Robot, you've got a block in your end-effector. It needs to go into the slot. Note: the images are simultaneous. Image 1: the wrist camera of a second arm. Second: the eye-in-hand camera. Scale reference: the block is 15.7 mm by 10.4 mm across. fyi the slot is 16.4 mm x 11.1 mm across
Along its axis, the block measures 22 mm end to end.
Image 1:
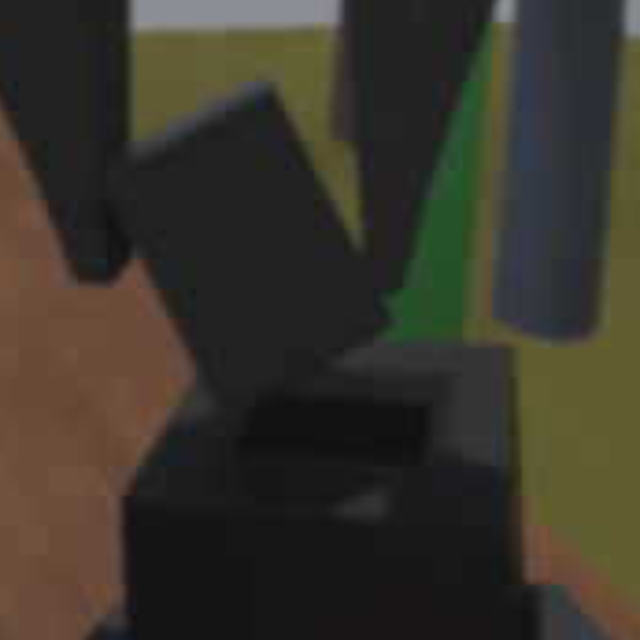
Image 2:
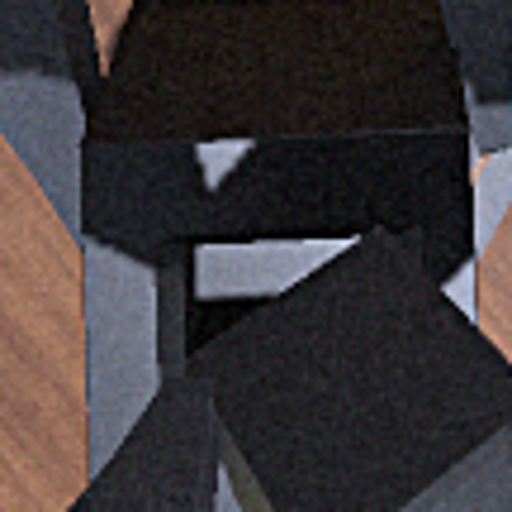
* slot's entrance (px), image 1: (332, 409)
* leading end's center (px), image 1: (308, 353)
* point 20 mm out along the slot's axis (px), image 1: (322, 180)
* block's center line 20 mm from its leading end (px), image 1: (199, 142)
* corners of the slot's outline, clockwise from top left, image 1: (257, 372), (432, 381), (420, 451), (224, 439)
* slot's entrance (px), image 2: (291, 332)
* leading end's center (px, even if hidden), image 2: (306, 350)
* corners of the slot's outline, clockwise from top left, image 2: (179, 261), (397, 250), (402, 403), (184, 414)
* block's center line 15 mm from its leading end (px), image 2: (404, 488)
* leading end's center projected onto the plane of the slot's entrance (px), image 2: (308, 296)
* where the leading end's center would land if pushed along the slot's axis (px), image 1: (311, 424)
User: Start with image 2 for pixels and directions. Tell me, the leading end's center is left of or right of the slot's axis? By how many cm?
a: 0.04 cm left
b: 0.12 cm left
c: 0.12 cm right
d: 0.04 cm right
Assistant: c
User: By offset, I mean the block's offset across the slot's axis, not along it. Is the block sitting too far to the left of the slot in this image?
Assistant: No
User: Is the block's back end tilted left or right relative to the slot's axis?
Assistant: right
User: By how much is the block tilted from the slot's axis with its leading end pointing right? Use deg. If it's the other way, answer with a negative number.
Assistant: -25
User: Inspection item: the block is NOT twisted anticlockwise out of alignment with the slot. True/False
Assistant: False
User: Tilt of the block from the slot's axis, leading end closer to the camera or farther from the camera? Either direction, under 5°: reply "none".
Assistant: none
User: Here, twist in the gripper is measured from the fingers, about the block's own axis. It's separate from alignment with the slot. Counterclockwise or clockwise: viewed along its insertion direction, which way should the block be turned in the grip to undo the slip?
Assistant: It should be turned clockwise in the grip.
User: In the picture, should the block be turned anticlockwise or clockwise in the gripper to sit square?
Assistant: clockwise
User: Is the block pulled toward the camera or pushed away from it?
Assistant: pulled
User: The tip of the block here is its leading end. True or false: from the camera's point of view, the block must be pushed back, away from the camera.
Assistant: True
